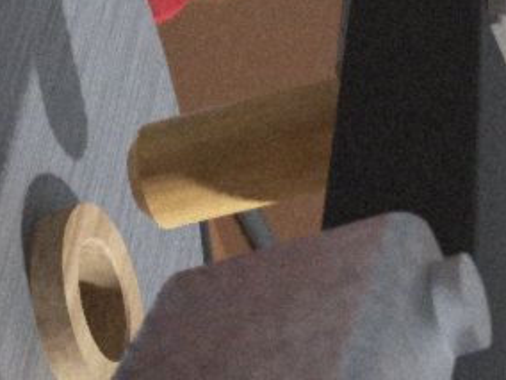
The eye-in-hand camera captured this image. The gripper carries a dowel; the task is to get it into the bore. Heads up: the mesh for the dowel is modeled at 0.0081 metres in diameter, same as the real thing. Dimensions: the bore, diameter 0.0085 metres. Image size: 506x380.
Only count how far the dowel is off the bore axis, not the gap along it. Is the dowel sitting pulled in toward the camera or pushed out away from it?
Pushed out away from the camera, 6.9 mm.

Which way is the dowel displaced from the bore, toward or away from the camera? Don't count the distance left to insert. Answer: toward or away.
away

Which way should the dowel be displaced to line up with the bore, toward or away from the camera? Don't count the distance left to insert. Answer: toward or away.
toward

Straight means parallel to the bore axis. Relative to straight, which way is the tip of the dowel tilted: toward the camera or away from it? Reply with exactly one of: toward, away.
toward

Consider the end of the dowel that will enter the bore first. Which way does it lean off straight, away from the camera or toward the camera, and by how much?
Toward the camera, 2°

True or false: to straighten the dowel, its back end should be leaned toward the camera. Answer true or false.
true

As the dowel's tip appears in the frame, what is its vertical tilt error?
Tip tilted up

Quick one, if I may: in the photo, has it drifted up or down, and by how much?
Up, 7.8 mm

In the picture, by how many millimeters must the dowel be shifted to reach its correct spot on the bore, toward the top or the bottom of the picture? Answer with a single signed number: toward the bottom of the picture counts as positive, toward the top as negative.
+7.8 mm
